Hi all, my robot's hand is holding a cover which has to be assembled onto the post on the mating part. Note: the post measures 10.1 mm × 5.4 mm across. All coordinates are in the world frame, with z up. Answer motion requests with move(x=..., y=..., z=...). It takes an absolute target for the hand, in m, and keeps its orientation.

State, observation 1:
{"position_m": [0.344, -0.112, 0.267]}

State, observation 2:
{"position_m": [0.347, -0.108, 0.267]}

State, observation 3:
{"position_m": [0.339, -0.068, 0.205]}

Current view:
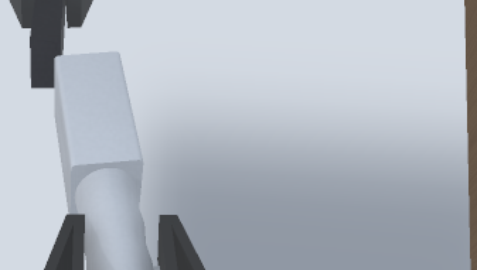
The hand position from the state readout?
[0.339, -0.068, 0.205]
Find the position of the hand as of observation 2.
[0.347, -0.108, 0.267]
